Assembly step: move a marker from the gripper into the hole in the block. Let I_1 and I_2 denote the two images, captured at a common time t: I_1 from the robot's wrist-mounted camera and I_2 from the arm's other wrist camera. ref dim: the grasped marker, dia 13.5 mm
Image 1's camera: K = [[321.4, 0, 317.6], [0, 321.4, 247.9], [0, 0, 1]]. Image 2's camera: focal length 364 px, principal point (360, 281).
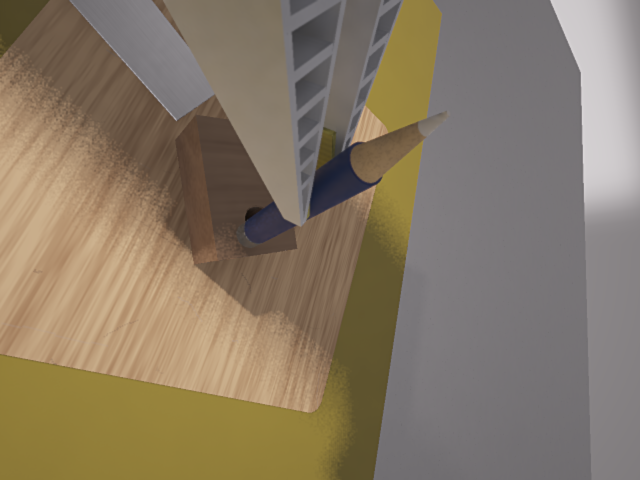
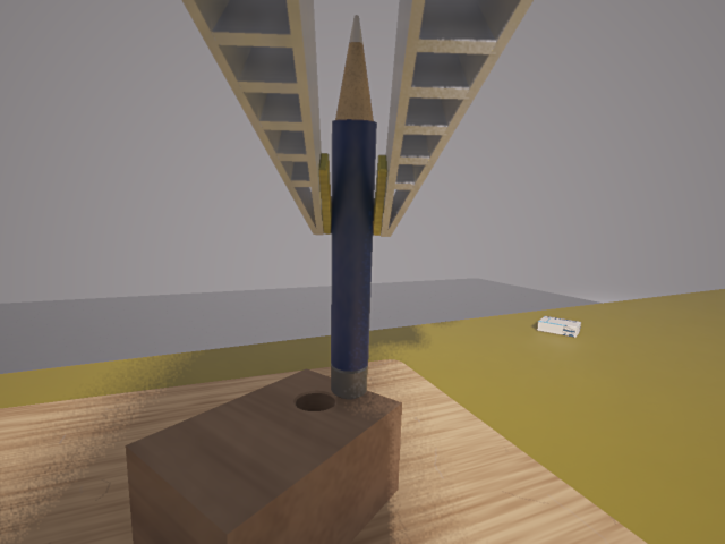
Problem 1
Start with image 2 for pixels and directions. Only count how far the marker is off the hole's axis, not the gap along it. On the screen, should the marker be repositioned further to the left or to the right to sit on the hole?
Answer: It should be repositioned further to the left.

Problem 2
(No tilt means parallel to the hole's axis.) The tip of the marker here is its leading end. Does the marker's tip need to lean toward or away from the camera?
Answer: It needs to lean toward the camera.
